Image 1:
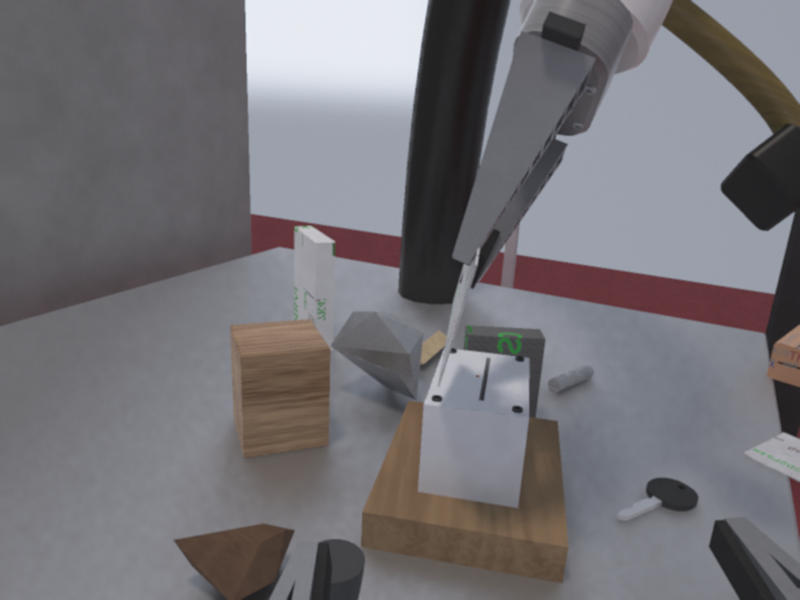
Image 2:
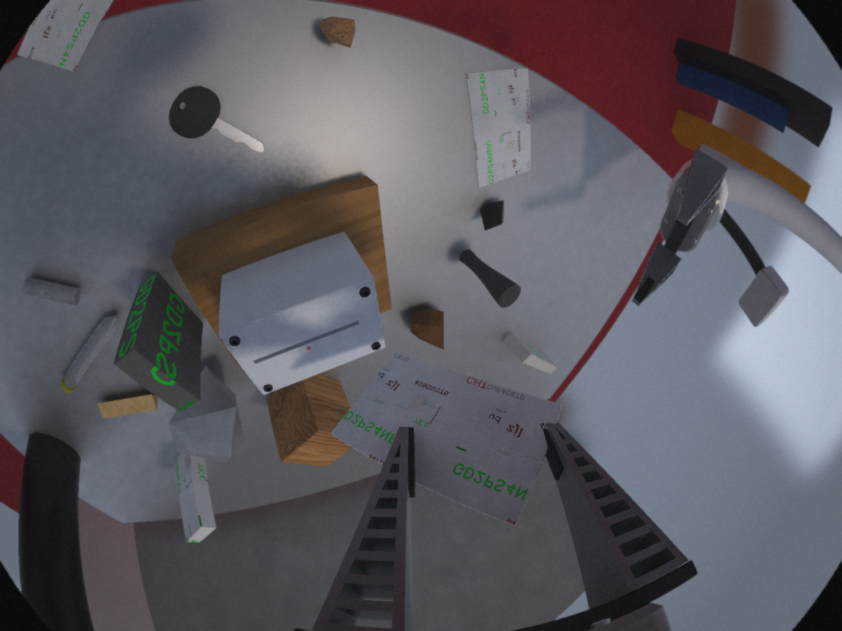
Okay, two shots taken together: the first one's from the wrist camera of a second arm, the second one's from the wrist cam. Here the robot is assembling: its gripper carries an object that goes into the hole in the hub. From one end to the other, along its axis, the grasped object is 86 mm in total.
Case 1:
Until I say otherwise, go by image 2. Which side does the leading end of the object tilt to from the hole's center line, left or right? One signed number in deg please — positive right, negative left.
-31

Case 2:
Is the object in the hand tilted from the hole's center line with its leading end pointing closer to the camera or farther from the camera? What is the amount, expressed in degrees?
Farther, 13°

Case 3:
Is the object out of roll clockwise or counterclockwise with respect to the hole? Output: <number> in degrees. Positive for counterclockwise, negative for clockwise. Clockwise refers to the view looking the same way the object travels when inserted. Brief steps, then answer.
Across its leading end, its midline runs from (332, 431) to (394, 354)
Matched to the hole, that would run from (331, 429) to (394, 355)
So it's rolled about 3° counterclockwise
Answer: 3

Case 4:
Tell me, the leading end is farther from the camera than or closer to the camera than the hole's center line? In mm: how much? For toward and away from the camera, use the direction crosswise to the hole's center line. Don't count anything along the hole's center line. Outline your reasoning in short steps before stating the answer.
Image 2: leading end at (365, 390), hole at (306, 342)
Image 1: leading end at (446, 341), hole at (485, 377)
Let g be the gap along the axis, d the offset away from image 2's camera, and s the offset to the right in image 2
s ≈ 18.3 mm
In image 2 it looks 30.2 mm out along the axis: 0.72 g + 0.69 d - 0.06 s = 30.2
In image 1 it looks -20.5 mm across the axis (right is positive): -1.0 d - 0.05 s = -20.5
Solving: g = 24.7 mm, d = 19.6 mm
Answer: Farther, 19.6 mm

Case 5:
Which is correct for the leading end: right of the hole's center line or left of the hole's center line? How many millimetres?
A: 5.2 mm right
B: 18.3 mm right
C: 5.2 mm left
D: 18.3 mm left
B

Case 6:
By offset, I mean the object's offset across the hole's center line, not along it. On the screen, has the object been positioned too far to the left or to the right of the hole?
It has been positioned too far to the right.

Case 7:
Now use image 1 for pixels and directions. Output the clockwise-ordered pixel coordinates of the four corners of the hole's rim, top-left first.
(486, 357), (490, 357), (483, 401), (478, 400)

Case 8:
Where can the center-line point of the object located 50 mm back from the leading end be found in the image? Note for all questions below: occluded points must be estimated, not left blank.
(466, 275)

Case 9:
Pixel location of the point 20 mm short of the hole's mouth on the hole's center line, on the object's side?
(488, 342)

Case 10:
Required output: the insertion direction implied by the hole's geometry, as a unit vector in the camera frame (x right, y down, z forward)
[-0.05, 0.95, 0.30]

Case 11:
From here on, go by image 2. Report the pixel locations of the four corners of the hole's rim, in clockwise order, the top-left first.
(253, 360), (359, 320), (359, 323), (255, 363)

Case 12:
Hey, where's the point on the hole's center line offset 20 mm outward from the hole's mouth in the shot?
(315, 374)

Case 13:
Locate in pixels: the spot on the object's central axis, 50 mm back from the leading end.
(459, 431)

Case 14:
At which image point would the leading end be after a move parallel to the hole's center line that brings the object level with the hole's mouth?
(348, 354)

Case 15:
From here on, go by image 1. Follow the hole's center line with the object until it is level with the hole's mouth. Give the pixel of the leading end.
(443, 386)
